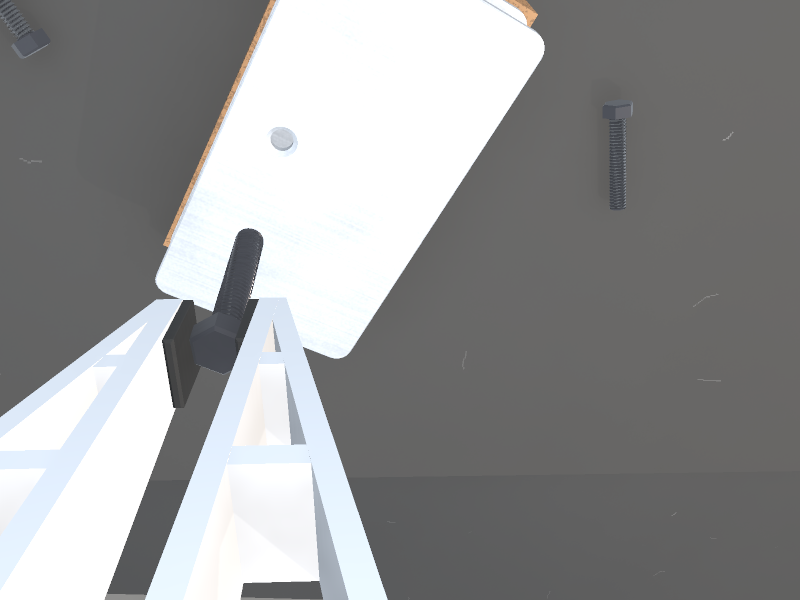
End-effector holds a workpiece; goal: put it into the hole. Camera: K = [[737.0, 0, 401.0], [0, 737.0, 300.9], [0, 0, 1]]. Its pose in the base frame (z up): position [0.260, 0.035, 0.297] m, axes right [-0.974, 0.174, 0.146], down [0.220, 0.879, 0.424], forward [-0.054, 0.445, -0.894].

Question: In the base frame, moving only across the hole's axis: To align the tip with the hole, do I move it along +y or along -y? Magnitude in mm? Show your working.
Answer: Move right ≈ 2.5 mm, along [-0.90, 0.44, 0.04]
Move farther from the camera ≈ 0.0 mm, along [0.42, 0.89, -0.18]
y: 2.5 × 0.44 + 0.0 × 0.89 = 1.1 mm
Final answer: 1.1 mm +y
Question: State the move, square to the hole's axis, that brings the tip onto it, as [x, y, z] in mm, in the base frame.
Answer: [-2.3, 1.1, 0.1]
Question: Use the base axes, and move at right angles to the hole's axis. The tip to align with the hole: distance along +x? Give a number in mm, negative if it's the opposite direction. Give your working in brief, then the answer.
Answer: Move right ≈ 2.5 mm, along [-0.90, 0.44, 0.04]
Move farther from the camera ≈ 0.0 mm, along [0.42, 0.89, -0.18]
x: 2.5 × -0.9 + 0.0 × 0.42 = -2.2 mm
Final answer: -2.2
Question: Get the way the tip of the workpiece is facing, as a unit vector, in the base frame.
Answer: [-0.14, -0.14, -0.98]
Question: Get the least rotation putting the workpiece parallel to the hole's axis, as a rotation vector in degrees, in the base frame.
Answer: [0, -1, 0]
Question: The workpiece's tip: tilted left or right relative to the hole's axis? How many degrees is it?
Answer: 1° right
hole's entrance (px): (281, 142)
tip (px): (250, 239)
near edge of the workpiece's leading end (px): (252, 228)
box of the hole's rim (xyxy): [269, 131, 293, 152]
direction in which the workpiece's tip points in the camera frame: [-0.03, -0.57, 0.82]
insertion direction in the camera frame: [-0.06, -0.57, 0.82]
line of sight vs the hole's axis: 23°
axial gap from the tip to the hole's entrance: 54.4 mm
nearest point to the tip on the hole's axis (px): (261, 242)
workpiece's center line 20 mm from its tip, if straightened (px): (238, 292)
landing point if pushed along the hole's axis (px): (272, 139)
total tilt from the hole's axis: 1°
